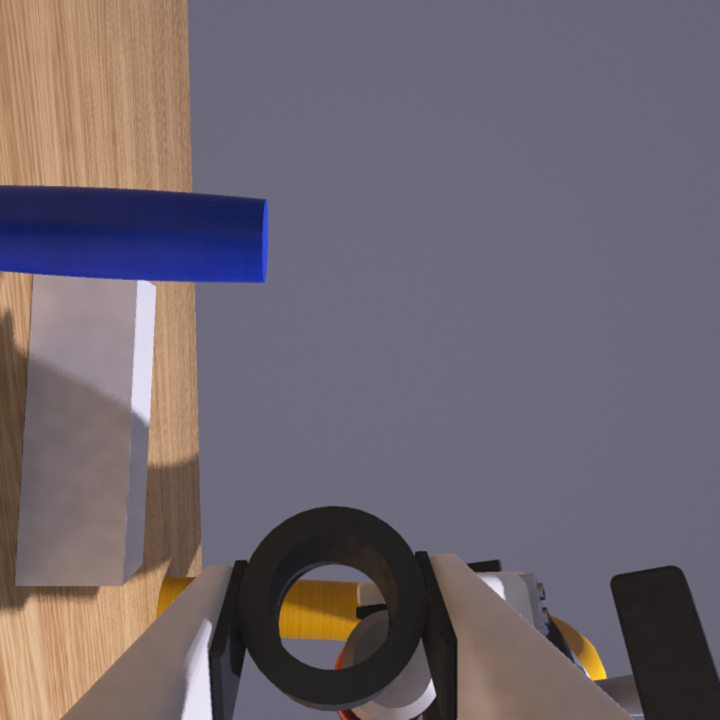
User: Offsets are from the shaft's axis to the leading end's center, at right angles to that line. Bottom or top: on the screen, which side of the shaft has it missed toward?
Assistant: top
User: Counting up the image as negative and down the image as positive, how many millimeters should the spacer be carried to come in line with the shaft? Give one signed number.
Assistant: +6.3 mm
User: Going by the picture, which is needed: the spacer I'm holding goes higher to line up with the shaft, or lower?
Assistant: lower
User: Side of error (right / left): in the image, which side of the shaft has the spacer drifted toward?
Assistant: Left
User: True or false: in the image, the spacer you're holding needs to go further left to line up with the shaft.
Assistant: False
